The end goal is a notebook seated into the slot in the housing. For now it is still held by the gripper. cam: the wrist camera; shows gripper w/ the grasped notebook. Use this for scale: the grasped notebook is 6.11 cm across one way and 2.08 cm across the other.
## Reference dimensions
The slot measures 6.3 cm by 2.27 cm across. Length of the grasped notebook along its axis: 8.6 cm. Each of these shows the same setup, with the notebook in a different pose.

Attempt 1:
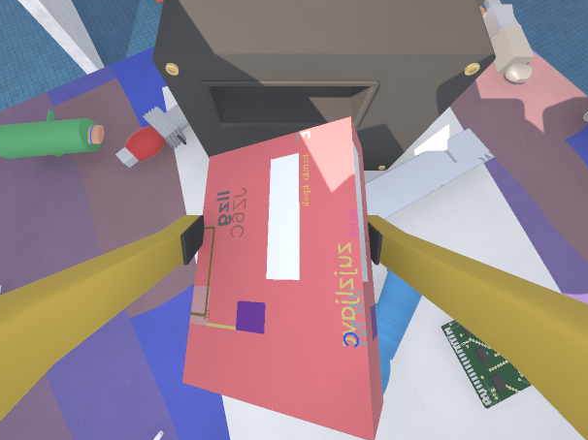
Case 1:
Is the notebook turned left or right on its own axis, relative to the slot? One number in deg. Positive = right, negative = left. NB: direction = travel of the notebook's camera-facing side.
-28
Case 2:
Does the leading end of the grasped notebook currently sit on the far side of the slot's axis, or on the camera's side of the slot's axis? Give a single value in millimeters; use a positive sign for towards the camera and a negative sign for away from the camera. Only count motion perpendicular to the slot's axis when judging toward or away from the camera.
-3
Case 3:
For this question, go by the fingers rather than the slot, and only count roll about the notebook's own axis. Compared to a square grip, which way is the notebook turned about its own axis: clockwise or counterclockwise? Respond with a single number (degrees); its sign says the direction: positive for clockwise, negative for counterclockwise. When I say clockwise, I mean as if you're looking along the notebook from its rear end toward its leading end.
-28
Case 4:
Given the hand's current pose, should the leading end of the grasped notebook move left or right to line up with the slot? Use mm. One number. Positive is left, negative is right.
-3

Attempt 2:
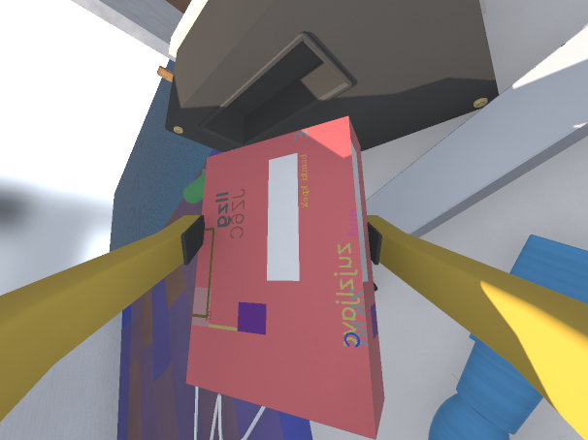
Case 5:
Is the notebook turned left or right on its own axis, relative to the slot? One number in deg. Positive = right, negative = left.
18
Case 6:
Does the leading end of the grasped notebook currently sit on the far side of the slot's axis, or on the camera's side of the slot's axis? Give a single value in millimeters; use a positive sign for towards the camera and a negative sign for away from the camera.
-3
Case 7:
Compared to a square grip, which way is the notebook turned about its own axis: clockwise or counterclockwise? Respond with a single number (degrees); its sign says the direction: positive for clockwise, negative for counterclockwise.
-28
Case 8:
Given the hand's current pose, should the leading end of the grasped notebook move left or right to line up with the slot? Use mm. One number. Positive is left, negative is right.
7

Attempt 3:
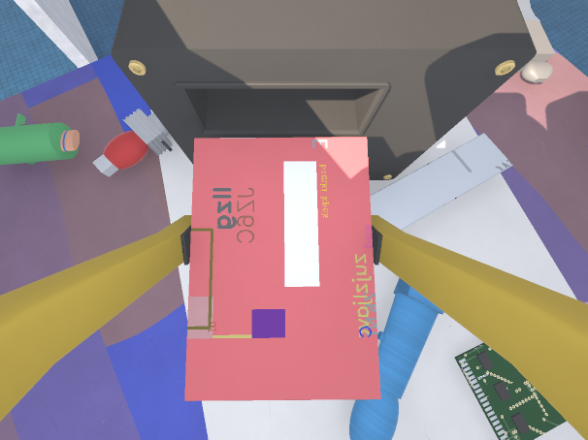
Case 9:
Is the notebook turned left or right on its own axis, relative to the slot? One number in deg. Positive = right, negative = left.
0
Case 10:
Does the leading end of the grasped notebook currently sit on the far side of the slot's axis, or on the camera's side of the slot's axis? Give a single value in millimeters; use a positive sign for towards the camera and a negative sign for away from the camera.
-10
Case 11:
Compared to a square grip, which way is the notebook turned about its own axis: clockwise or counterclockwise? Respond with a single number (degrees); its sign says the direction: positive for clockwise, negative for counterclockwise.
0
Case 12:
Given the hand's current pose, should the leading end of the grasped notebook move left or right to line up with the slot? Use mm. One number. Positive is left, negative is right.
0

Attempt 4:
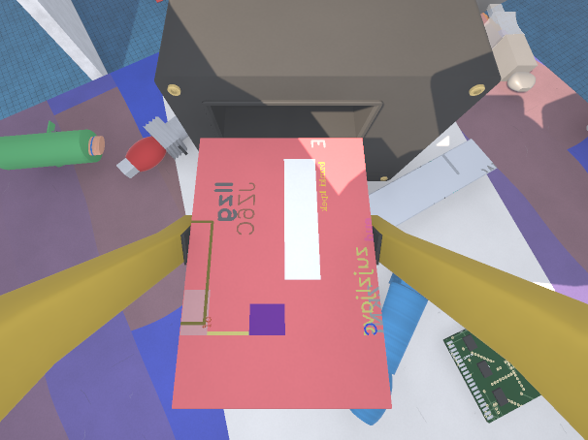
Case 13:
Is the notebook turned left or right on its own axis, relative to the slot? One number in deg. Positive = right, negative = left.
0
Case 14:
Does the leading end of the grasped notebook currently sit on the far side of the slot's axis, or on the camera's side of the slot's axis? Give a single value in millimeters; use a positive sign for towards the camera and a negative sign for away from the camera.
-1
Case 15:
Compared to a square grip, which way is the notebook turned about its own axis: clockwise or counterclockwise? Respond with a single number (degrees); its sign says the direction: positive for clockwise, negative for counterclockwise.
0
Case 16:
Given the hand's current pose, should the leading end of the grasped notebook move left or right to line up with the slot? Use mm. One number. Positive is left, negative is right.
-4

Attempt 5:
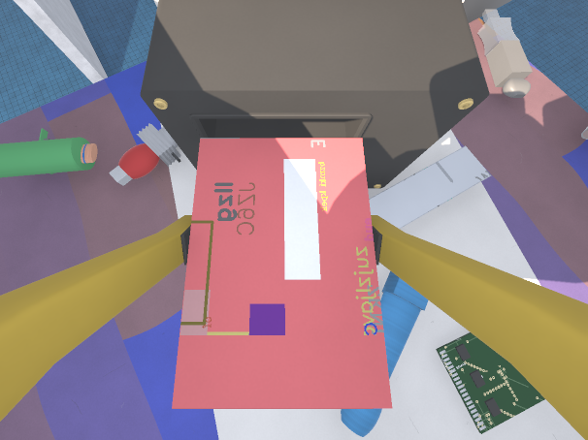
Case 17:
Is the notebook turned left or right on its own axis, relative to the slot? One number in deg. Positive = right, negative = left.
0
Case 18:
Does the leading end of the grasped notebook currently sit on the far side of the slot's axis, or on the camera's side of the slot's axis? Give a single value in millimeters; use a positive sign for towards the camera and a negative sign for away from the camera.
0
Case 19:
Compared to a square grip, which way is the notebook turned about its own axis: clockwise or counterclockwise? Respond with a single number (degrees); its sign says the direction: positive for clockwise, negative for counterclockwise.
0
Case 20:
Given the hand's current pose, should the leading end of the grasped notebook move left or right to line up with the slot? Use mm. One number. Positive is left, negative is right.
0

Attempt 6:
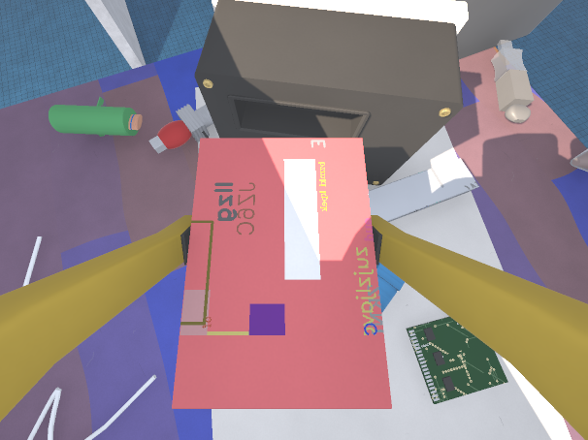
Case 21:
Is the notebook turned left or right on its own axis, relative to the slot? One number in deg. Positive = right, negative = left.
0
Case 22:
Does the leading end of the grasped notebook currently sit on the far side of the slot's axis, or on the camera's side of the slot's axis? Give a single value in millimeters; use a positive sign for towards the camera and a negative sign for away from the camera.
18
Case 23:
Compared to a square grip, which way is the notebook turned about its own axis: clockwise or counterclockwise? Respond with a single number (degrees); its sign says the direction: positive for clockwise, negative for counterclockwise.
0
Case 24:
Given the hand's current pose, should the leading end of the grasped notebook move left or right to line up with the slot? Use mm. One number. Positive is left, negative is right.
-5

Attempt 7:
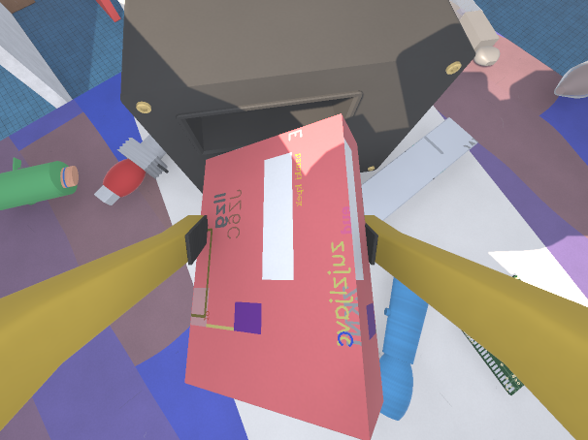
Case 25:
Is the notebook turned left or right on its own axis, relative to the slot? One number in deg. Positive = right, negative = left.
-31
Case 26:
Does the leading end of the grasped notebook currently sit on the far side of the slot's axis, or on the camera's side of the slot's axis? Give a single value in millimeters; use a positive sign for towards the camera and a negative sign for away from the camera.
-4
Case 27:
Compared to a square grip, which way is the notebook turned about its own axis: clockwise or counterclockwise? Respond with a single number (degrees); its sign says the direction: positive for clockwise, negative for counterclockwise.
-31
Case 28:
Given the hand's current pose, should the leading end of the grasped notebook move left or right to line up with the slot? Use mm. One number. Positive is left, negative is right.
0

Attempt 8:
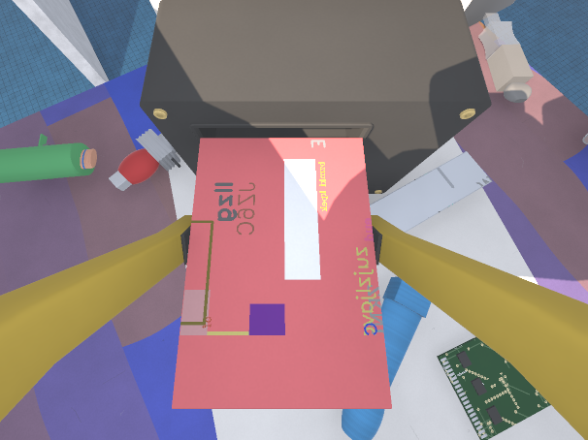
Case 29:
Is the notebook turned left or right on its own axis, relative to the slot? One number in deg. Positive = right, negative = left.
0
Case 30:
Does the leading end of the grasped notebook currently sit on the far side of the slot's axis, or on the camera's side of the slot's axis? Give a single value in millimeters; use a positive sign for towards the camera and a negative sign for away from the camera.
0
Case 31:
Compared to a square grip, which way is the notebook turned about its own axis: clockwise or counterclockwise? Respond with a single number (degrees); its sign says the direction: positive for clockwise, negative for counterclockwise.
0
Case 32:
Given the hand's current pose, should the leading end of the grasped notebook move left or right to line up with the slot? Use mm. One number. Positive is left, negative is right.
0
